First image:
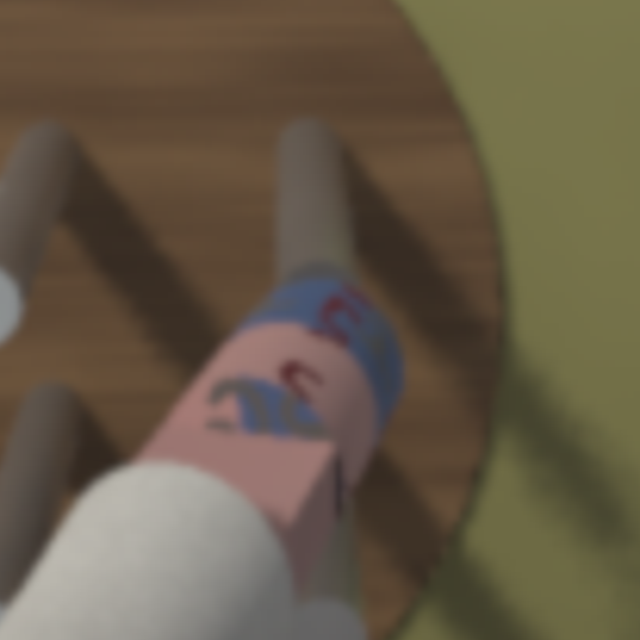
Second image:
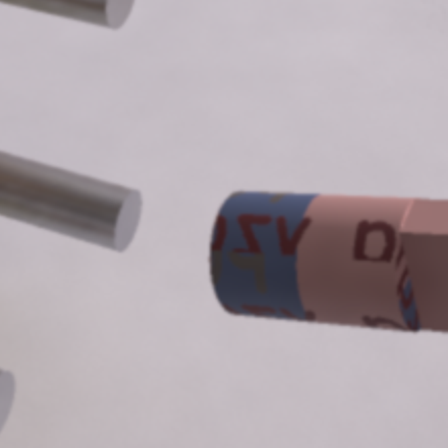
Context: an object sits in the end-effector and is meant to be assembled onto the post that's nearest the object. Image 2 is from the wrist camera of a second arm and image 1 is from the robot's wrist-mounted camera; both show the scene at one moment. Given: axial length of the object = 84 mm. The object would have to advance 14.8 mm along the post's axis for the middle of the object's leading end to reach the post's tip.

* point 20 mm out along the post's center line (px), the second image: [276, 264]
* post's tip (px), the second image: [128, 220]
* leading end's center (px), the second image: [236, 252]

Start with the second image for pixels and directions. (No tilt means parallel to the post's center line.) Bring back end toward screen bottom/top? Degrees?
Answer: Toward screen bottom, 11°
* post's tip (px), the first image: [319, 302]
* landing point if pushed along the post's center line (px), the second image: [128, 220]
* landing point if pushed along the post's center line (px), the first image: [319, 302]
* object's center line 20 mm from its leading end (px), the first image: [260, 456]
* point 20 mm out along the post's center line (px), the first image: [325, 383]
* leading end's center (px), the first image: [323, 360]
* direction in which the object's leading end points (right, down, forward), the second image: [-0.85, 0.01, 0.53]

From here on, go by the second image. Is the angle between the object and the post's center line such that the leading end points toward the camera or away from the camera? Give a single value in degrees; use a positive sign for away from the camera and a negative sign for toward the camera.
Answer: 12

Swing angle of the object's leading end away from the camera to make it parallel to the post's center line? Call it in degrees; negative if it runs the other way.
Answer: -12
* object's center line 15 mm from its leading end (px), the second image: [351, 260]
